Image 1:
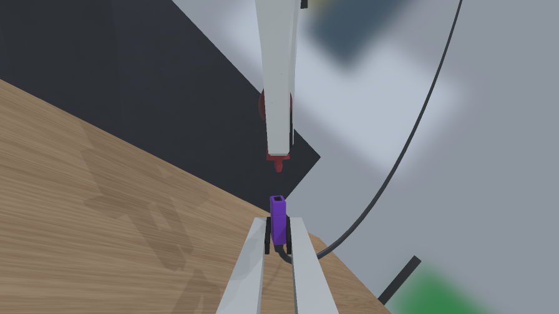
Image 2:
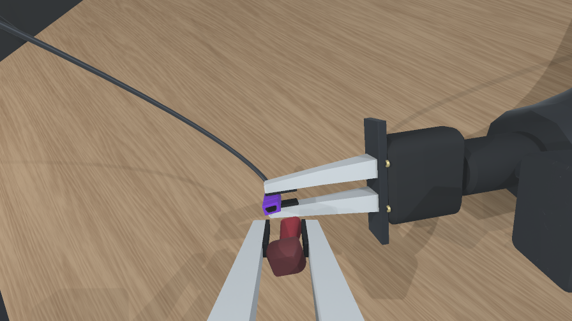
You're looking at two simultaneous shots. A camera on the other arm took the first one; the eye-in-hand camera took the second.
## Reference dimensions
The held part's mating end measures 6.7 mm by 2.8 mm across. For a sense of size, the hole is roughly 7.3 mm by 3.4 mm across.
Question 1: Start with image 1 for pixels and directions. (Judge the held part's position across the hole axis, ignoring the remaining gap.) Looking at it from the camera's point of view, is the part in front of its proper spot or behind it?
front
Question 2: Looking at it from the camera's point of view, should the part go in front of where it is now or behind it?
behind
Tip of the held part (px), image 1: (278, 171)
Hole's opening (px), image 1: (277, 198)
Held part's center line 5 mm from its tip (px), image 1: (278, 161)
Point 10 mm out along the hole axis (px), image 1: (277, 180)
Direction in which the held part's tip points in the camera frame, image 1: [0.06, 1.00, 0.04]
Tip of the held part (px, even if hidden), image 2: (292, 219)
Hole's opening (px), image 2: (271, 209)
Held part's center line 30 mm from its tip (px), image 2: (286, 253)
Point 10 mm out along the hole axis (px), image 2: (270, 216)
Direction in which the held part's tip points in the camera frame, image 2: [0.12, -0.34, 0.93]
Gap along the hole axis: 17.9 mm
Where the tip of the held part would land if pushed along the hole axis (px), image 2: (291, 205)
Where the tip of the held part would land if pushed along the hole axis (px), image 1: (279, 208)
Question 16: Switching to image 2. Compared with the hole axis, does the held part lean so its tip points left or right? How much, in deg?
Right, 7 degrees
